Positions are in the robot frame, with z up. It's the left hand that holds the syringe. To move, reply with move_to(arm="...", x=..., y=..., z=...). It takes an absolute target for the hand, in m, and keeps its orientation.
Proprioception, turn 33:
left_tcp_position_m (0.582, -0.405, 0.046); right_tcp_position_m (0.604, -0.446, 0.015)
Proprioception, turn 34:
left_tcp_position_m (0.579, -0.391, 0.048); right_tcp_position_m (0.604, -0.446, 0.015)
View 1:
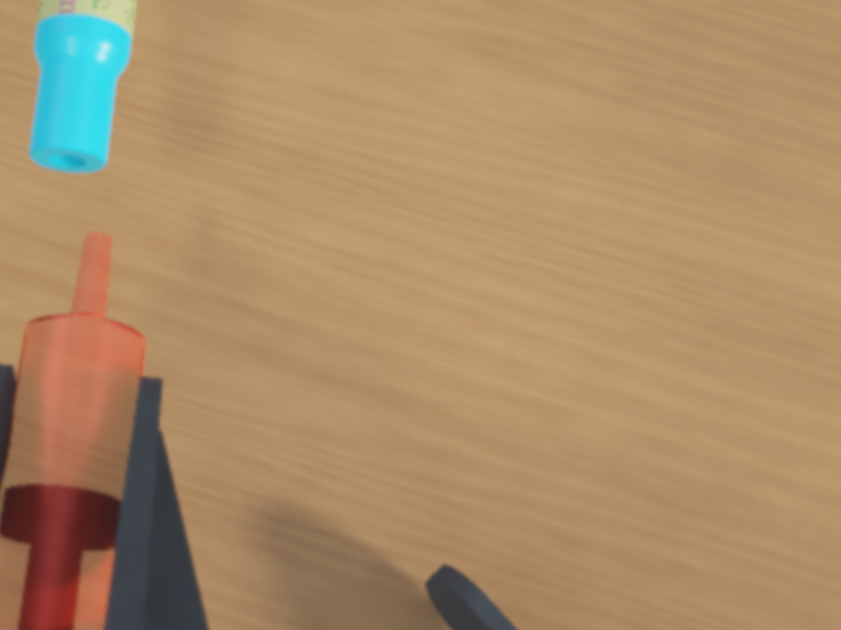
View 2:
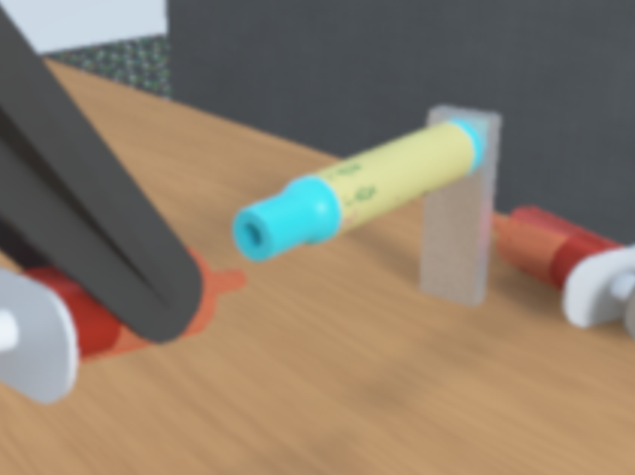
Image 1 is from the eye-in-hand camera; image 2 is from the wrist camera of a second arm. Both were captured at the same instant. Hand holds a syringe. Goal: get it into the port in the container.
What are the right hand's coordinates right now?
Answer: (0.604, -0.446, 0.015)
